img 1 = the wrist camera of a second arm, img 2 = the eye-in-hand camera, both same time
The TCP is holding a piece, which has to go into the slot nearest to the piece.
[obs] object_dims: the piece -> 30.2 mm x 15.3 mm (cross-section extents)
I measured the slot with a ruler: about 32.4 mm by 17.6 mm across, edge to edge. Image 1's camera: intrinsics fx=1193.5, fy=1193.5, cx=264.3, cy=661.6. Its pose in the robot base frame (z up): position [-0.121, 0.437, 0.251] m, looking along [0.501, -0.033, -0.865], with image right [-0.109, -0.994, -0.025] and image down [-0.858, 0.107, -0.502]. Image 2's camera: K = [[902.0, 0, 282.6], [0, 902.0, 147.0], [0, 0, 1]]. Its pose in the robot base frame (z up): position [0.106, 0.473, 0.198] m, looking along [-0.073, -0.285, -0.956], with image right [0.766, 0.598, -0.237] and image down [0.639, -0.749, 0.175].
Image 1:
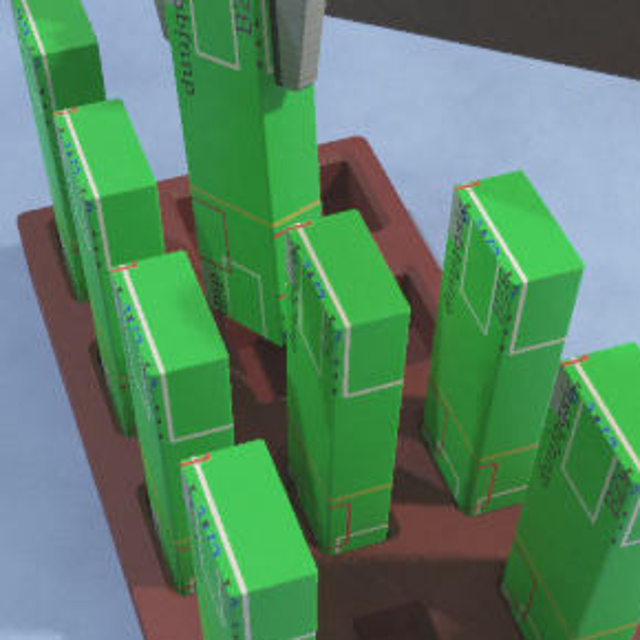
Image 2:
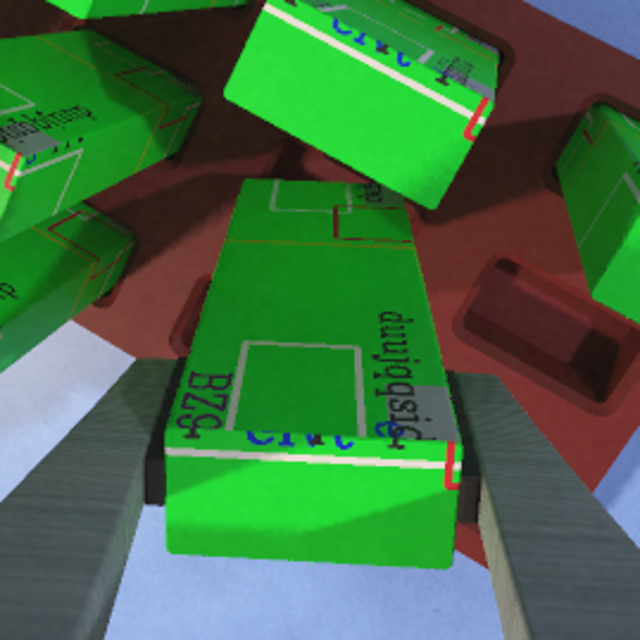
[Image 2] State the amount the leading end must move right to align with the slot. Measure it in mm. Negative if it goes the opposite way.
-0.7
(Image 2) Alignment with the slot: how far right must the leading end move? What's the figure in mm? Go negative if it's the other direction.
-0.7
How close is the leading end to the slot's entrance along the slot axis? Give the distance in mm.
12.3 mm
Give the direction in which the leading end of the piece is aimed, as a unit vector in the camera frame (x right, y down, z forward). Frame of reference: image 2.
[0.05, -0.27, 0.96]
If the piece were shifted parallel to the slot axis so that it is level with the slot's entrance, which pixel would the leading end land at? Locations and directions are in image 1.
[267, 347]
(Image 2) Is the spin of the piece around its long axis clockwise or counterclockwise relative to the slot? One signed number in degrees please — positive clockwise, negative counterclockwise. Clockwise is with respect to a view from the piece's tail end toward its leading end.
-24.5
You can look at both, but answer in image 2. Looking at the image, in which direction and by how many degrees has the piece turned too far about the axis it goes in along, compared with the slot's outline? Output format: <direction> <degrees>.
counterclockwise 24.5
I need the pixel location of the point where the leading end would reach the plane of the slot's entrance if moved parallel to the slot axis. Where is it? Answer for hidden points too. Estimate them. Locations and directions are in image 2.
[332, 204]
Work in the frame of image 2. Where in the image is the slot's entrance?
[328, 210]
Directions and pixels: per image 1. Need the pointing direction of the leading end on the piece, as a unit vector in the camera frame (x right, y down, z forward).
[0.09, 0.66, 0.75]
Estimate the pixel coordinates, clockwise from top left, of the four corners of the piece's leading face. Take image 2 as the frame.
[242, 178], [401, 184], [397, 259], [241, 253]
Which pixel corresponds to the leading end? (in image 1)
[266, 312]
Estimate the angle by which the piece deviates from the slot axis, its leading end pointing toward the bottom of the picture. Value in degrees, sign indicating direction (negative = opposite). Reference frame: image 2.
-5.2
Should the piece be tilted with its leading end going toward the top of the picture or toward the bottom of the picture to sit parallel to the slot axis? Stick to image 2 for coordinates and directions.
Down
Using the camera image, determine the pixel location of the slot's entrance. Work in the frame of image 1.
[272, 346]
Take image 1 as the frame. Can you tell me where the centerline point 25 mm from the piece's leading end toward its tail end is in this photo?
[256, 221]
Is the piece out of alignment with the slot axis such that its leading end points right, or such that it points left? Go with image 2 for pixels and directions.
Left
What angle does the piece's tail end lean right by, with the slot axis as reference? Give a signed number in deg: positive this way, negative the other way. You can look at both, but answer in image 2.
10.6
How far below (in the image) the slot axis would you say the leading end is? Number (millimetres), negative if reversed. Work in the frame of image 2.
-1.3
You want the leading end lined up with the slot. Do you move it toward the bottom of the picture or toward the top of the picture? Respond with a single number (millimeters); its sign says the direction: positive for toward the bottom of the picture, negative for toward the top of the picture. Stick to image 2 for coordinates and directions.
1.3
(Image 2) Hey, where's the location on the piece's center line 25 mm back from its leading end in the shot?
[318, 271]
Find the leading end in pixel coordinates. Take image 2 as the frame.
[320, 219]
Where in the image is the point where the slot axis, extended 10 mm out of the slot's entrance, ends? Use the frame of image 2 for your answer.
[319, 222]
